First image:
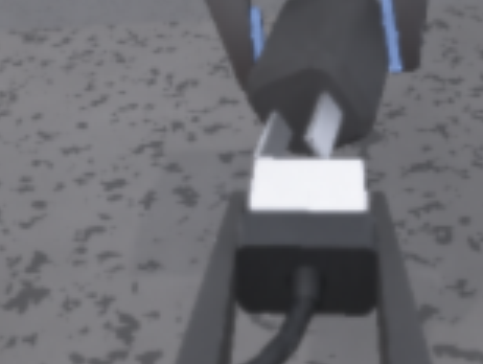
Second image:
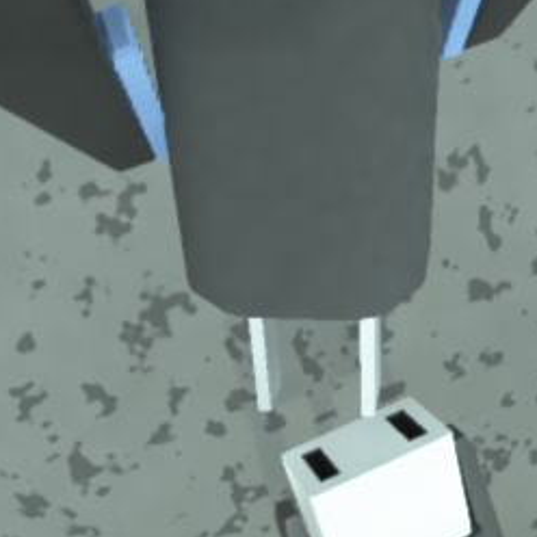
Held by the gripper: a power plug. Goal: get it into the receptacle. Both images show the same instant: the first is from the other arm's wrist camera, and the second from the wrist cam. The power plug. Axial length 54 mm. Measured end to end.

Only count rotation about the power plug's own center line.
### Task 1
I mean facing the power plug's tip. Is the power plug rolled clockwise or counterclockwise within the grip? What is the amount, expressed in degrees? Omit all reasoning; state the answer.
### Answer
22° counterclockwise
